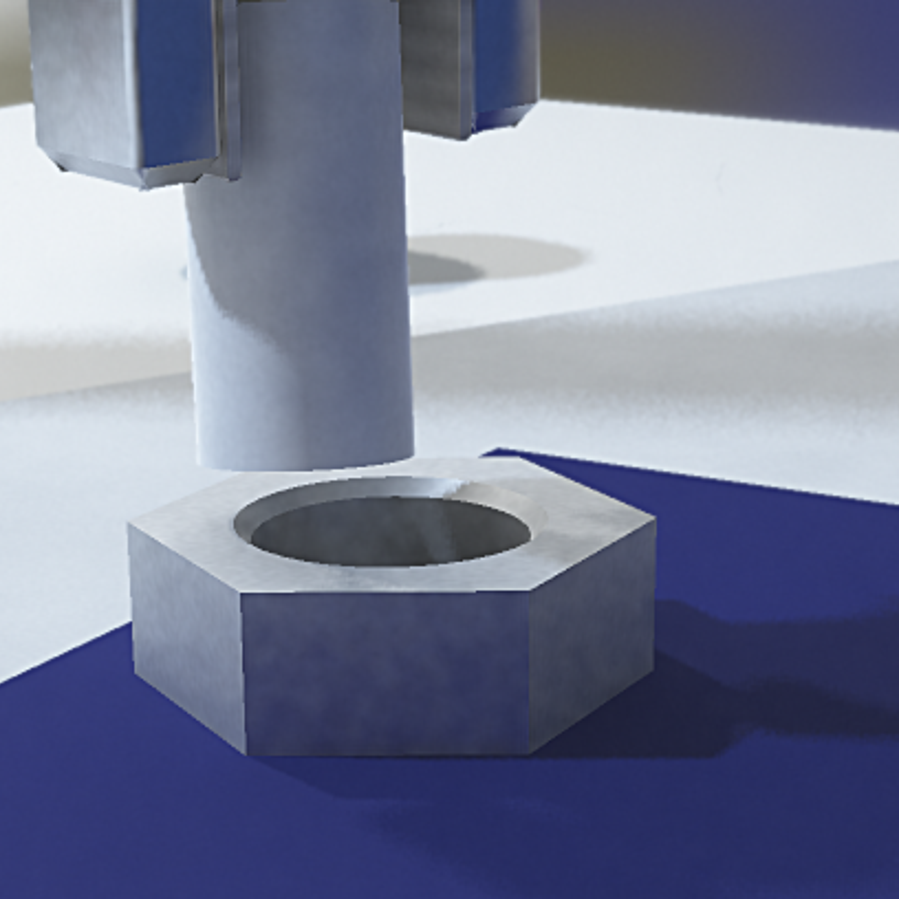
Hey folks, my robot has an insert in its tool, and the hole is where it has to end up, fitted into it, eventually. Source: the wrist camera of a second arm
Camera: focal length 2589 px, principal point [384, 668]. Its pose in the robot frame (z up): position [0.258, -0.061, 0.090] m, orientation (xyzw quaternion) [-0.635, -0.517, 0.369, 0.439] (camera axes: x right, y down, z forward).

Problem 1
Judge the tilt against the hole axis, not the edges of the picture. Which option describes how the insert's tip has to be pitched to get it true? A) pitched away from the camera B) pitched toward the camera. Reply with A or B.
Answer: A
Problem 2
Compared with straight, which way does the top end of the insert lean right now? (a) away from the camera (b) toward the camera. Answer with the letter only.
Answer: a
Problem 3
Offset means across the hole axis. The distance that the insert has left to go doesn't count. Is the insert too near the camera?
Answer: No
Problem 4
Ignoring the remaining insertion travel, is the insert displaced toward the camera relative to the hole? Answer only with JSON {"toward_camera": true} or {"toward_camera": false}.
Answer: {"toward_camera": false}
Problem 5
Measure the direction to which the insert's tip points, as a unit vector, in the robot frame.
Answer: [0.15, -0.01, -0.99]
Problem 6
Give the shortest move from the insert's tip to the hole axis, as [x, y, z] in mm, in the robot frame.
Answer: [2.7, 5.4, 0.0]
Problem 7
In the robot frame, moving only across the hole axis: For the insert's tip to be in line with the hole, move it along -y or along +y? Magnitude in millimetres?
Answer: 5.4 mm +y
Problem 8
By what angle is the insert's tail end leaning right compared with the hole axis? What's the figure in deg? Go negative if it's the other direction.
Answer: -1
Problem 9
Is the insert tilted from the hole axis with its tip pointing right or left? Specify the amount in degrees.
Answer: 1 degree right
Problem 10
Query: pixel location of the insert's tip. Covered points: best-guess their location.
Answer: [306, 458]
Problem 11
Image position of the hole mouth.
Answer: [390, 519]
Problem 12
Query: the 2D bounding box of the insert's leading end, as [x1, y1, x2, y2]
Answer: [197, 445, 414, 471]
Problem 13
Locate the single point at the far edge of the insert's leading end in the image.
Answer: [308, 446]
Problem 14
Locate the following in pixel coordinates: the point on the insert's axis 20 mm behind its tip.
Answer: [293, 168]
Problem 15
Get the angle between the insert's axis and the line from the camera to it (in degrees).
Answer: 83
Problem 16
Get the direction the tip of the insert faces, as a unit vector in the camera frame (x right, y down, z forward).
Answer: [0.04, 0.98, 0.20]
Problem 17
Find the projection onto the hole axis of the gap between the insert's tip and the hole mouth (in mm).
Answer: 4.1
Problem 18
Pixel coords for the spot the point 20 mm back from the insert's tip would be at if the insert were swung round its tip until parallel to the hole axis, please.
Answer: [298, 171]
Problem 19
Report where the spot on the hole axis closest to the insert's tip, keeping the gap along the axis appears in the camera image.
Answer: [389, 463]
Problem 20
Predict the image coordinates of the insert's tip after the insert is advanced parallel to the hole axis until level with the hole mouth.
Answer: [307, 513]
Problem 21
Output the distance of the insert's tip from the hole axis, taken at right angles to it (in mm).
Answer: 6.1
